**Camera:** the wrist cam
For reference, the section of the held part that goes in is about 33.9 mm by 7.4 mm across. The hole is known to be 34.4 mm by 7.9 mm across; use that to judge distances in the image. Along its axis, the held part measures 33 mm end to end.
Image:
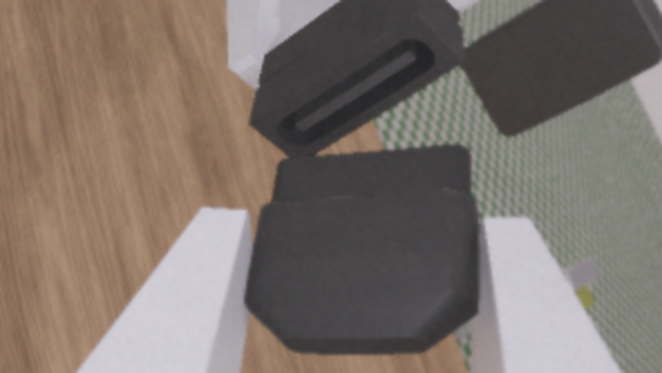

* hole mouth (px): (352, 96)
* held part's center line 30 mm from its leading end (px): (356, 326)
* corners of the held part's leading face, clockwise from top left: (272, 157), (468, 140), (474, 165), (286, 180)
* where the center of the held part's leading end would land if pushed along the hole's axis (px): (374, 117)
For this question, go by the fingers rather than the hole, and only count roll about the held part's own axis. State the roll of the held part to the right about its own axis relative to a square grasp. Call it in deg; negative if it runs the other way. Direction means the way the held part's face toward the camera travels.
-15
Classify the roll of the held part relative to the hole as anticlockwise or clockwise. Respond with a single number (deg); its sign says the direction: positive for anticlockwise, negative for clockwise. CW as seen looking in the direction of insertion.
-27
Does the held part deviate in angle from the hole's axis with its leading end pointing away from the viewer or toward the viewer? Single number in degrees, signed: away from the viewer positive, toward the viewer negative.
-12
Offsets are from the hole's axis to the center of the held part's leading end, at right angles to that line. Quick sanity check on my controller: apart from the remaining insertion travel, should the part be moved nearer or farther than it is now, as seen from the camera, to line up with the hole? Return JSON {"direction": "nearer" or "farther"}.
{"direction": "nearer"}
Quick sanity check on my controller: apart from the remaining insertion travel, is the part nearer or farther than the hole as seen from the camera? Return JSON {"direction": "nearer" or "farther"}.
{"direction": "farther"}
